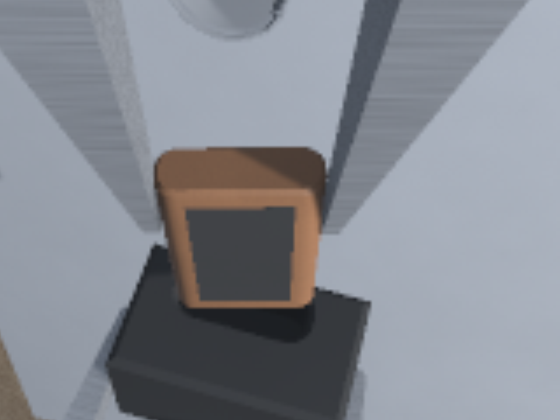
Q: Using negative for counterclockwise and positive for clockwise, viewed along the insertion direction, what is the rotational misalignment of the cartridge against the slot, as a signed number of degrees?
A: -15°
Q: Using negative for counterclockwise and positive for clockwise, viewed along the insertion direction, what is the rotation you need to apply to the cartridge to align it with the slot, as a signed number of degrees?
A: +15°
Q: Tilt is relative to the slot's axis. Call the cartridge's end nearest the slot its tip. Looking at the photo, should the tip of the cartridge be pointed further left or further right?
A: It should be pointed further left.
